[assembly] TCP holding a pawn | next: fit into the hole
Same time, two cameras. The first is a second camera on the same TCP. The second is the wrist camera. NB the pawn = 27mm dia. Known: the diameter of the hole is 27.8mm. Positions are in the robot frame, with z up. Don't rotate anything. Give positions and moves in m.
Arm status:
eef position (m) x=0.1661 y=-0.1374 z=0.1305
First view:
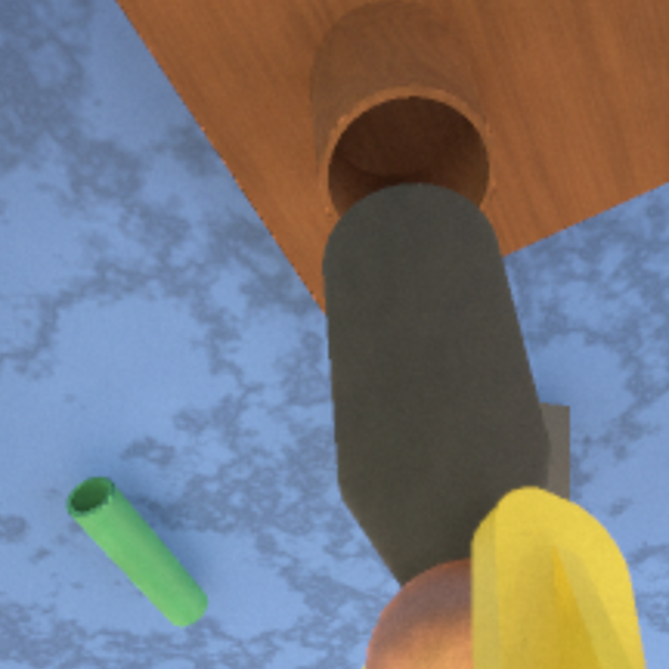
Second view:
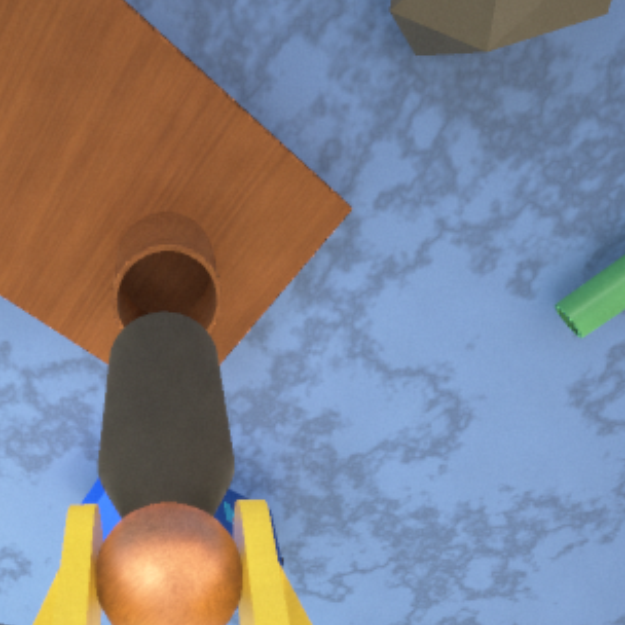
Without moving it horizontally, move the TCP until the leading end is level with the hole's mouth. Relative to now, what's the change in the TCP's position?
x=0.0000 y=0.0000 z=-0.0287
